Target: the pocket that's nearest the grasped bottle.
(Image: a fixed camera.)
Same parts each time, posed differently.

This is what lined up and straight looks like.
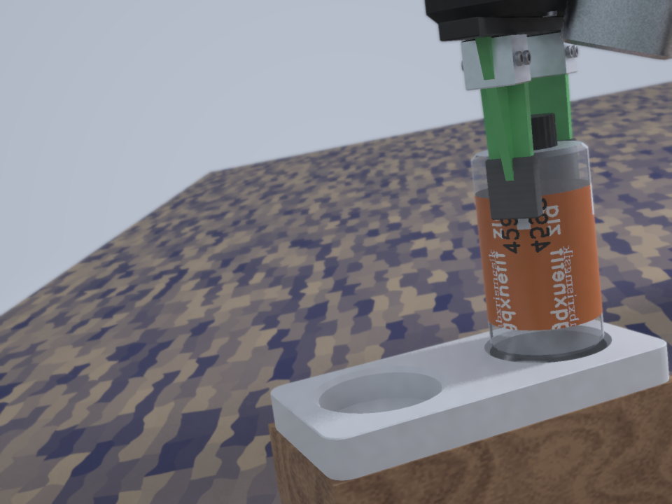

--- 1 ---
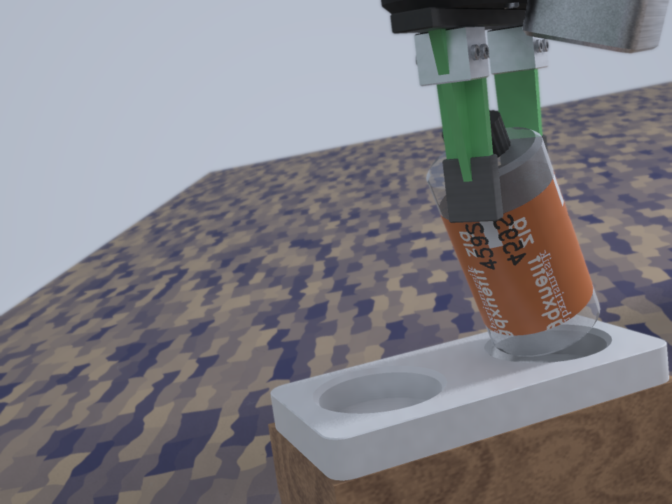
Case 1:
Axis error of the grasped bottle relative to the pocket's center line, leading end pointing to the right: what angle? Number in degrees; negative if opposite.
13
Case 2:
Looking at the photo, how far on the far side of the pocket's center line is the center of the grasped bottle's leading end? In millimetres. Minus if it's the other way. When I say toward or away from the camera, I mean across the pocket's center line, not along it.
-0.1
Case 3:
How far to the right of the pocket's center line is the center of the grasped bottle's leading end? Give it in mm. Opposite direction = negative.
0.1
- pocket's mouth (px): (547, 342)

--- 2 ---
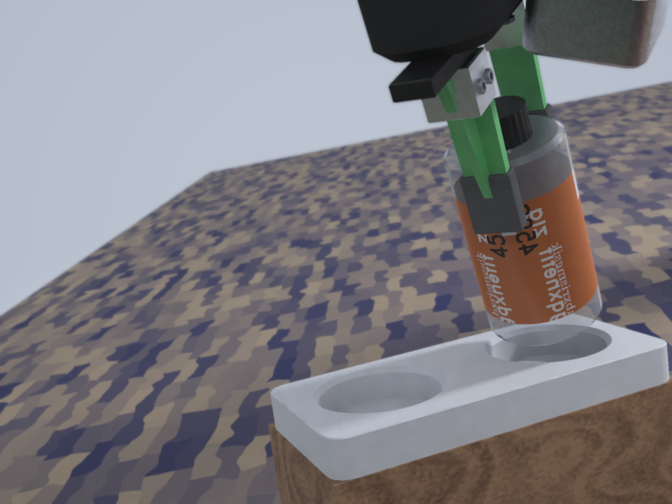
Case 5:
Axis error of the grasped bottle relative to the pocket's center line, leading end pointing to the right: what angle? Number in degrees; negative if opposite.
7
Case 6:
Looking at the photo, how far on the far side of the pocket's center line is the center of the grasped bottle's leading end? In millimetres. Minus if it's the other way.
0.5
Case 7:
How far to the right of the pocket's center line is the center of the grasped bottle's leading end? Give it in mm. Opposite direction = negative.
0.5
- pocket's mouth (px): (547, 342)

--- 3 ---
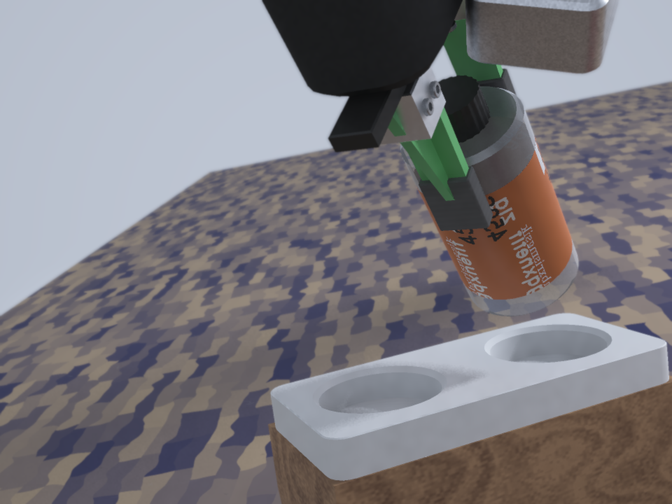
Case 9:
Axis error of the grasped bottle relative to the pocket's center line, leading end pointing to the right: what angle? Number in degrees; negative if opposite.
12
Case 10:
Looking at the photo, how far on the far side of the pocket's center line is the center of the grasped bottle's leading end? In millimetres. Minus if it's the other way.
-2.7
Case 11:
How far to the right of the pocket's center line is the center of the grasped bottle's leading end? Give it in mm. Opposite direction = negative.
-6.7
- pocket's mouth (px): (547, 342)

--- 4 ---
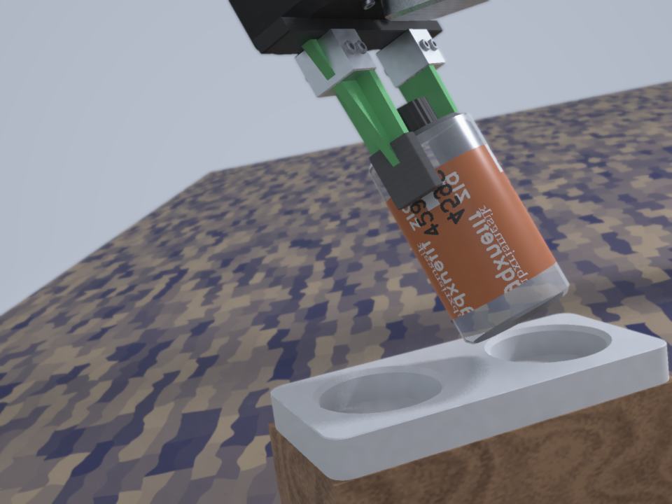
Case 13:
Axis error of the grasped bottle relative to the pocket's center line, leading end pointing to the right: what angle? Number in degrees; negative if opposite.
24
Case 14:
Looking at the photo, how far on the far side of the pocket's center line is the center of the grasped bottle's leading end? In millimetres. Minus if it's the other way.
-21.6
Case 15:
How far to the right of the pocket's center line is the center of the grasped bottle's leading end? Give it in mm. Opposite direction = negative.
-9.6
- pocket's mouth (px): (547, 342)

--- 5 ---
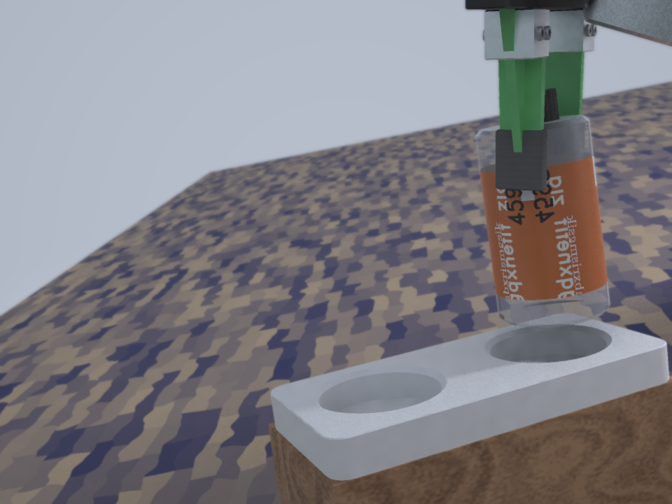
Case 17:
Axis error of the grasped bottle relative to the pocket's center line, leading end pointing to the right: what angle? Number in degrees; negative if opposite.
1
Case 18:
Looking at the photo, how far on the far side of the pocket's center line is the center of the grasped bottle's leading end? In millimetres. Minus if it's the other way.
9.9
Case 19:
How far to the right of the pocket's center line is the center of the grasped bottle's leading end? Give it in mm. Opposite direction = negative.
3.9
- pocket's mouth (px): (547, 342)

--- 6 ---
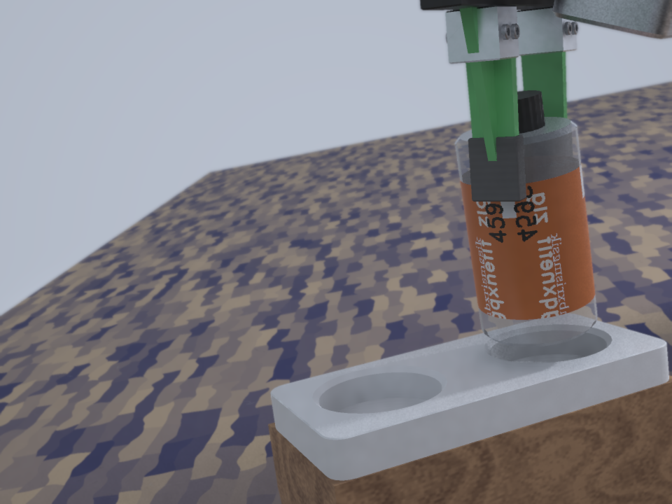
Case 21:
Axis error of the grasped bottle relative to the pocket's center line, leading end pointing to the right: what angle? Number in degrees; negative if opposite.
1
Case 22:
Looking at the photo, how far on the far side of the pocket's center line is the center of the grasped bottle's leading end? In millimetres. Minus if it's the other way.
-8.7
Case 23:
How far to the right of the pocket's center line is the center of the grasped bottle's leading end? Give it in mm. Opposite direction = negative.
-2.4
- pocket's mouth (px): (547, 342)

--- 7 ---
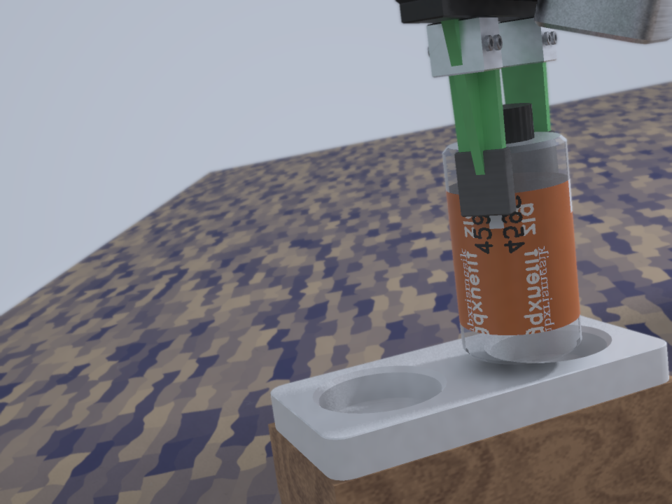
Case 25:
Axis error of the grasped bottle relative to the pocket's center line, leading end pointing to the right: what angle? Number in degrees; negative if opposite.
-1
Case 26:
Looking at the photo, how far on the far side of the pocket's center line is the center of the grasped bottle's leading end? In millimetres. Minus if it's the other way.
-21.1
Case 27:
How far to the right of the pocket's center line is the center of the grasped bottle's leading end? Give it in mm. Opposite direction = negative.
-9.7
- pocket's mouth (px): (547, 342)
